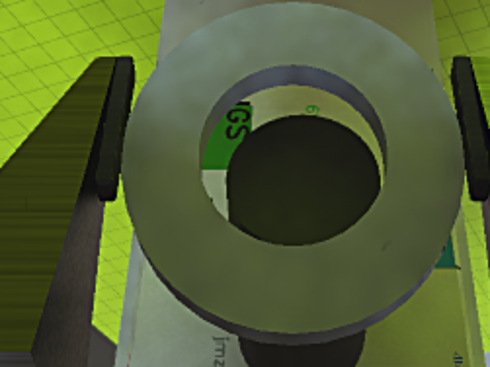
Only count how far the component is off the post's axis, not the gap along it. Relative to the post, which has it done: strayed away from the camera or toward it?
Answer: toward
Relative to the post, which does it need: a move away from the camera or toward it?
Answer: away
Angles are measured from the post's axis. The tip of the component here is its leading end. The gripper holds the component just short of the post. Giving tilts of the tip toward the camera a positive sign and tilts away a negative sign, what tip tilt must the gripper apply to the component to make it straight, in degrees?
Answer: +13°
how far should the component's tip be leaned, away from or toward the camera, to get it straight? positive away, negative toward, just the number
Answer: -13°
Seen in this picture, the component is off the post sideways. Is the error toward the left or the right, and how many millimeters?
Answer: Toward the left, 1.5 mm
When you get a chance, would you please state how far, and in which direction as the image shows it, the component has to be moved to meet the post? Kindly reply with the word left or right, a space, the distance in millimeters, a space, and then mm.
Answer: right 1.5 mm
